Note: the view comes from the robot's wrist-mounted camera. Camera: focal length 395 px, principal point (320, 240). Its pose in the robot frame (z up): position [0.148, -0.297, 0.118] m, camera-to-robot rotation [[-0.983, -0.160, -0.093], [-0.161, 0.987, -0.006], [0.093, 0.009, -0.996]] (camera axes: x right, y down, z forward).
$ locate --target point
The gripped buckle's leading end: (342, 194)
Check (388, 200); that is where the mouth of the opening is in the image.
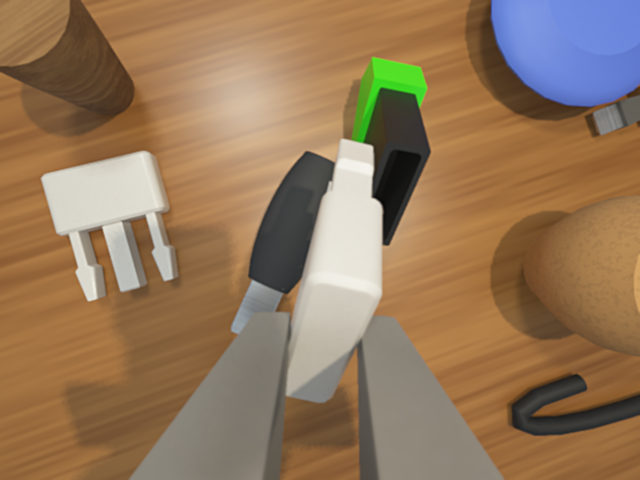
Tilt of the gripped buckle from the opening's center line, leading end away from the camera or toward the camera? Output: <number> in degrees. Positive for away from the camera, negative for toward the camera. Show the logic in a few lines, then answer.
Leading end at (342, 194)
30 mm back along its center line: (329, 290)
If it were straight, that would be at (340, 296)
The difference has a component of 6.1 px toward the camera
At about 3.35 px/mm, that's 6.1 / 3.35 = 1.8 mm
Its rear end leans asin(1.8 / 30) = 3° that way, so its leading end points away from the camera
Answer: 3
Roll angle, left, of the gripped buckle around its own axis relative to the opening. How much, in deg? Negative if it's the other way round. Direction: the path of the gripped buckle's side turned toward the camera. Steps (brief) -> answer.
Across its leading end, its midline runs from (327, 190) to (356, 197)
Matched to the opening, that would run from (326, 190) to (356, 197)
So it's rolled about 1° right
Answer: -1
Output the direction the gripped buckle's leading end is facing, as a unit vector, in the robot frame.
[-0.08, -0.68, -0.73]
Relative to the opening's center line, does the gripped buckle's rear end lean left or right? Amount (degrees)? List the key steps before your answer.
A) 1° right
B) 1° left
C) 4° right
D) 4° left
Leading end at (342, 194)
30 mm back along its center line: (329, 290)
If it were straight, that would be at (340, 296)
The difference has a component of 10.1 px left
At about 5.43 px/mm, that's 10.1 / 5.43 = 1.9 mm
Its rear end leans asin(1.9 / 30) = 4° that way, so its leading end points right
Answer: D
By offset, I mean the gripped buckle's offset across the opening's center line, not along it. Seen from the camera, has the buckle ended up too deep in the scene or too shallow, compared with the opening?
Too shallow
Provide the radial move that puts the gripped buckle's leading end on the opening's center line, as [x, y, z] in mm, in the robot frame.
[-15.1, 6.2, -6.4]
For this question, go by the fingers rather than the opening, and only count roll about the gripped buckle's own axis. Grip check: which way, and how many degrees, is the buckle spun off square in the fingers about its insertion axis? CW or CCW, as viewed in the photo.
CW 10°
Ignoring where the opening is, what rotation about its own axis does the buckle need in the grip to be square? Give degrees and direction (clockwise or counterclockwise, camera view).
10° counterclockwise
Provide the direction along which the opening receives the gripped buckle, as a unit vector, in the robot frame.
[0.00, -0.71, -0.70]
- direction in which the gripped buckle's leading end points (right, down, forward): [0.12, -0.67, 0.73]
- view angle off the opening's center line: 40°
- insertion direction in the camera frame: [0.05, -0.71, 0.70]
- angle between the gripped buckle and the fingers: 6°
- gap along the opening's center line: 12.4 mm
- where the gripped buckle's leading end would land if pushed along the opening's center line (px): (342, 164)
